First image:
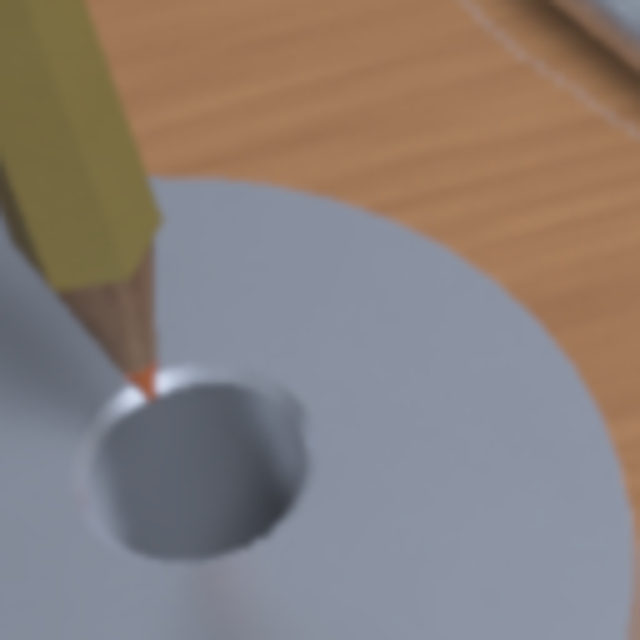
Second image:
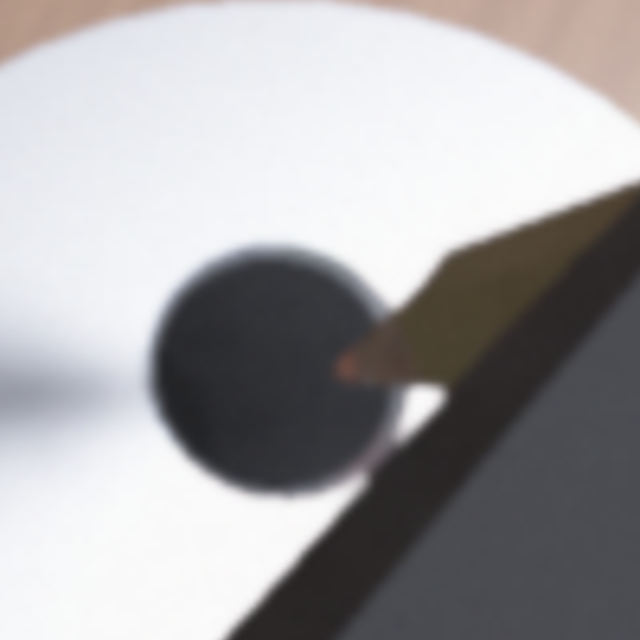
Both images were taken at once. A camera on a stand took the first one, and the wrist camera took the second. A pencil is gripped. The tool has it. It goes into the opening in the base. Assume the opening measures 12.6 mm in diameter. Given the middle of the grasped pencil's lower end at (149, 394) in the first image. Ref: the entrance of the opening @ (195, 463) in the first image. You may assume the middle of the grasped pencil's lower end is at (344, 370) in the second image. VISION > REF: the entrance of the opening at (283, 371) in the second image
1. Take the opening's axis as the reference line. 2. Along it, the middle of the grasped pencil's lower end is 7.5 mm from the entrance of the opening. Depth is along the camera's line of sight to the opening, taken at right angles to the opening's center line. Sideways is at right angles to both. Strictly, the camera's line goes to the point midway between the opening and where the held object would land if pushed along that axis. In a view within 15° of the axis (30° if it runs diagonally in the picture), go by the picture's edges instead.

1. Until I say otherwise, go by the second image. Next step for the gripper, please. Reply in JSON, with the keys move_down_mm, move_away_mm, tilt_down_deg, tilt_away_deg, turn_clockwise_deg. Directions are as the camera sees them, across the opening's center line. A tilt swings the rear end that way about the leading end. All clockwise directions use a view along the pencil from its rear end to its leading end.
{"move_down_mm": -1.0, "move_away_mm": 0.5, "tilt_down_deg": 0, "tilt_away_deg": 0, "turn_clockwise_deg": 0}
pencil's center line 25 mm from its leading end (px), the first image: (39, 102)
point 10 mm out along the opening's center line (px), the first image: (156, 356)
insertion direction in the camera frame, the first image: [0.04, 0.53, 0.85]
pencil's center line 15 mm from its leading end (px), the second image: (484, 324)
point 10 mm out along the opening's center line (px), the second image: (368, 340)
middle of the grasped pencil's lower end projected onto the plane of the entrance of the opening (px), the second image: (281, 392)
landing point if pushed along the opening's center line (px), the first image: (178, 474)
